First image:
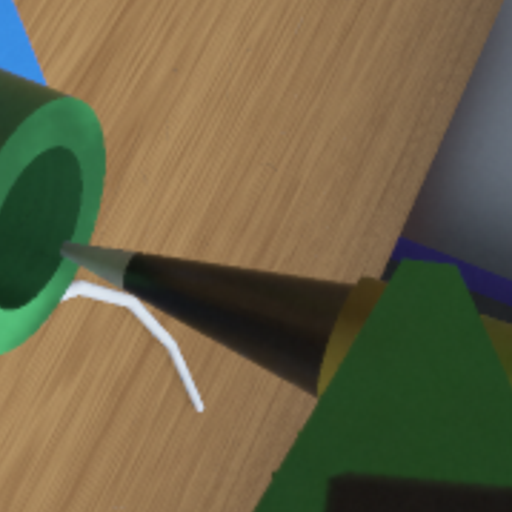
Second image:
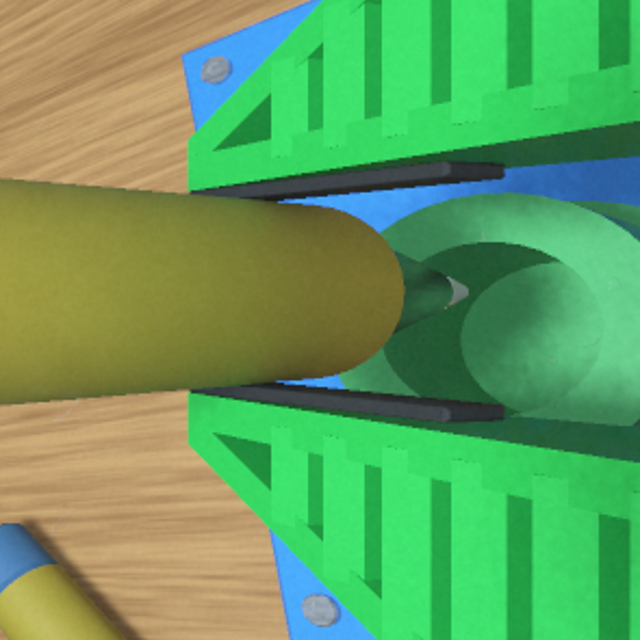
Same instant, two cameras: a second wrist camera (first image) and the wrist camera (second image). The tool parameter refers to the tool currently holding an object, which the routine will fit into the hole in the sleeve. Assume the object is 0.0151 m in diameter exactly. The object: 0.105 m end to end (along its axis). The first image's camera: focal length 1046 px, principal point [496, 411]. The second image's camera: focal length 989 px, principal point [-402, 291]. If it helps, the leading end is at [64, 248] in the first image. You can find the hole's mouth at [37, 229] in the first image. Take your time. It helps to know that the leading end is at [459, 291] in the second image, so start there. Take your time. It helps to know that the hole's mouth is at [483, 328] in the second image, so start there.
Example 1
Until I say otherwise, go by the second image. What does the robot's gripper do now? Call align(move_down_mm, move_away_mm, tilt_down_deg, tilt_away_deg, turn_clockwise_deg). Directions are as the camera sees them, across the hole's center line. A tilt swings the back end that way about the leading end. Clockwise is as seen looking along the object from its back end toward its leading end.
align(3.2, -2.1, -5, 1, 0)
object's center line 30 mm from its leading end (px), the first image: [329, 338]
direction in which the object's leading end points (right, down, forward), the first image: [-0.95, -0.32, 0.05]
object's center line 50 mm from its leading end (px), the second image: [177, 291]
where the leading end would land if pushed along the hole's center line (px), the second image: [467, 293]
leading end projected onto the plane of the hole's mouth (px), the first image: [49, 242]
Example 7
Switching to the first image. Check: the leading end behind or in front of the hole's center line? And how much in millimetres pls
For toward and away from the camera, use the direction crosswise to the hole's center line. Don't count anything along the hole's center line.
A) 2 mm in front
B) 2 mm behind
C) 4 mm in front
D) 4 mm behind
D
